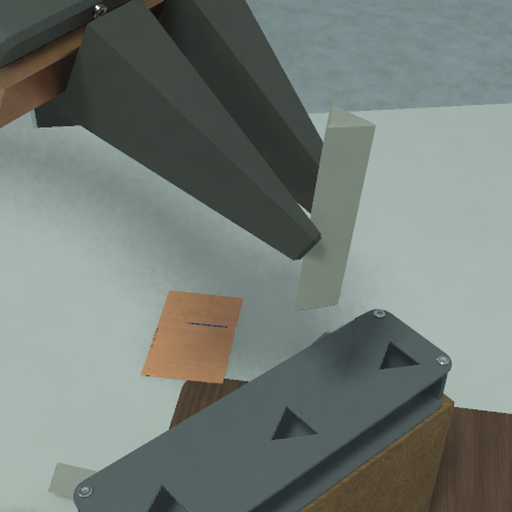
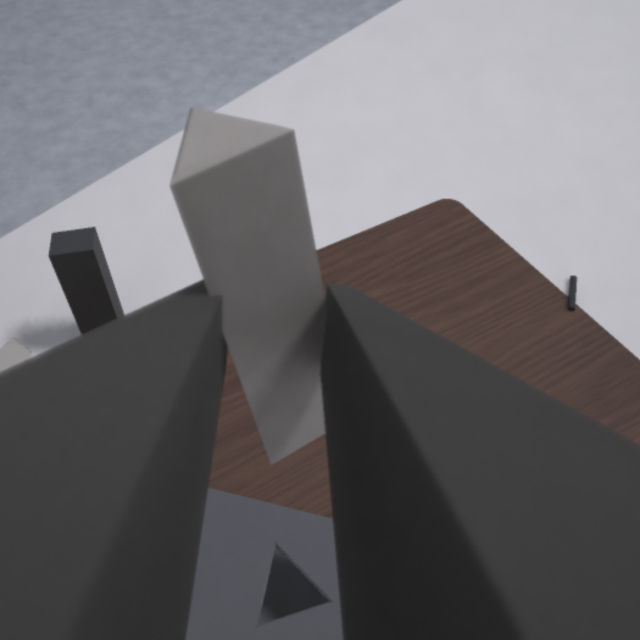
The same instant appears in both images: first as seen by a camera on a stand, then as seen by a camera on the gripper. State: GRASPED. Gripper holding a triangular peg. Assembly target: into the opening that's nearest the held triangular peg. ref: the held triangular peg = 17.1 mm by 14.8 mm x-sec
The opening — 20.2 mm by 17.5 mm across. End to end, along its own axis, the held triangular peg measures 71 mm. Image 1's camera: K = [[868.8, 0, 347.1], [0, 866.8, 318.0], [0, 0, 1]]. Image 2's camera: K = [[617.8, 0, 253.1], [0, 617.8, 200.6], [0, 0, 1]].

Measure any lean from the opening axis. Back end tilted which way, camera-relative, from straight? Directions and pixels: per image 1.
Away from the camera.
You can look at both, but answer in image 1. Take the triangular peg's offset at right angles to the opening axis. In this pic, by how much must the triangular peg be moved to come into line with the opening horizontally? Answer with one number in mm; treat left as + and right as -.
+3.7 mm
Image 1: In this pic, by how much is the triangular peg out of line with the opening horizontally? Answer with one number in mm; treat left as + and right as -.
-3.7 mm
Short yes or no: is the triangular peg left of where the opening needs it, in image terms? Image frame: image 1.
No
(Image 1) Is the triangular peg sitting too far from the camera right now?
No
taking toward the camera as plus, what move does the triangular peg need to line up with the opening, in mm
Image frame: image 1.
-7.5 mm
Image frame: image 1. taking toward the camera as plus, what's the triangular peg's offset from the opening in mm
+7.5 mm
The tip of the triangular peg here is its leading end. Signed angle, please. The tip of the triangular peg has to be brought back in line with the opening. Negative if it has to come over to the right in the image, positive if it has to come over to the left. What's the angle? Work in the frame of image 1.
-5°
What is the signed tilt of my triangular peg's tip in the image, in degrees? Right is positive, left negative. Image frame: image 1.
-5°
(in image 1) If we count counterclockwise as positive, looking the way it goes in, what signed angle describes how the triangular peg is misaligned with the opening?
11°
